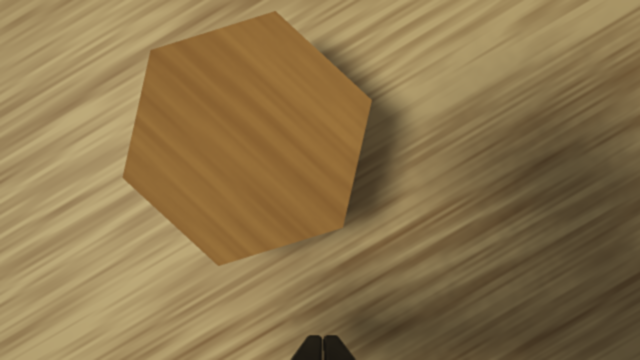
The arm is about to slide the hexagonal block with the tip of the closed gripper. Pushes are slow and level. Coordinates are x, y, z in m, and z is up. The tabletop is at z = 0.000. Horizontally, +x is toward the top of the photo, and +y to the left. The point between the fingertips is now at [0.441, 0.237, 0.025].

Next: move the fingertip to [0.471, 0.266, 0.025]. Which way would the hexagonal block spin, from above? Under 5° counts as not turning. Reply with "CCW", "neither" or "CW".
CW
